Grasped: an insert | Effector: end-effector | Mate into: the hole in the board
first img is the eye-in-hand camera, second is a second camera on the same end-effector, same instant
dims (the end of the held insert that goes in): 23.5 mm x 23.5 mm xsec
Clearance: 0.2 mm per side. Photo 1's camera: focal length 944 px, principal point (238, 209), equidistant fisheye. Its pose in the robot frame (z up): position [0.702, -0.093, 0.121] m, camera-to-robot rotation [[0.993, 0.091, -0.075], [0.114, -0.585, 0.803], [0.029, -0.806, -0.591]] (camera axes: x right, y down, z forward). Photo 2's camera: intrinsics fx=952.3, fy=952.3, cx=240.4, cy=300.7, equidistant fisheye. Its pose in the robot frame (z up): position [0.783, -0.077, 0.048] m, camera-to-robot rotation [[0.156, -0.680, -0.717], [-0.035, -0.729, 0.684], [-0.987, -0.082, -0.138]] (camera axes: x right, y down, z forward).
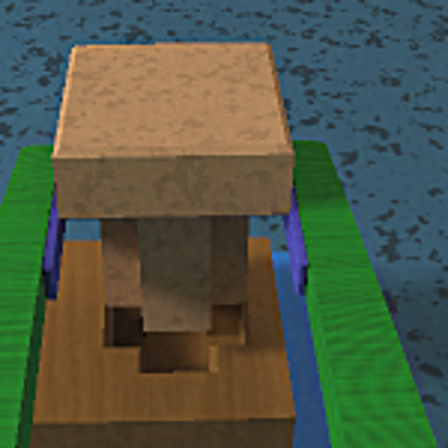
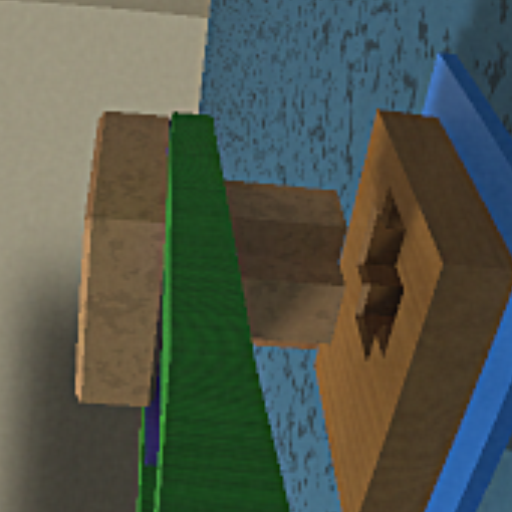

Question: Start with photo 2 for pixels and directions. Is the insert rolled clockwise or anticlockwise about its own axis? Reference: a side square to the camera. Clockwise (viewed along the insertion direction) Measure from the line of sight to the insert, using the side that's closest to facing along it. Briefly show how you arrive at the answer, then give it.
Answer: Across its leading end, its midline runs from (313, 329) to (342, 208)
Square to the camera, that would run from (320, 344) to (333, 197)
So it's rolled about 34° clockwise
=> Clockwise
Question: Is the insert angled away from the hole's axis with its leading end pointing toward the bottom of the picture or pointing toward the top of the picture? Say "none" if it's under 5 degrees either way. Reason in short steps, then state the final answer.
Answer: Leading end at (327, 271)
30 mm back along its center line: (138, 255)
If it were straight, that would be at (138, 254)
The difference has a component of 1.2 px toward the bottom of the picture
At about 6.45 px/mm, that's 1.2 / 6.45 = 0.2 mm
Its rear end leans asin(0.2 / 30) = 0° that way
=> none
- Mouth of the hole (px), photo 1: (176, 320)
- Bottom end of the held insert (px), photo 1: (175, 284)
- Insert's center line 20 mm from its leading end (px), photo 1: (173, 189)
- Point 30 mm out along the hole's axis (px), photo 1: (174, 181)
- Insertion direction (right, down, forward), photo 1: [-0.03, 0.81, 0.59]
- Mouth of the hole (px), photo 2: (378, 276)
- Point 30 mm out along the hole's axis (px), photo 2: (192, 259)
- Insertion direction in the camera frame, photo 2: [0.99, 0.08, 0.14]
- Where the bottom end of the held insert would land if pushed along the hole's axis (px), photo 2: (378, 275)
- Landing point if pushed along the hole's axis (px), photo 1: (176, 319)
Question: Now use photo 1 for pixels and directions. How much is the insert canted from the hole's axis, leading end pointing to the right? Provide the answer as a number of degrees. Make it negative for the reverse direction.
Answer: 0
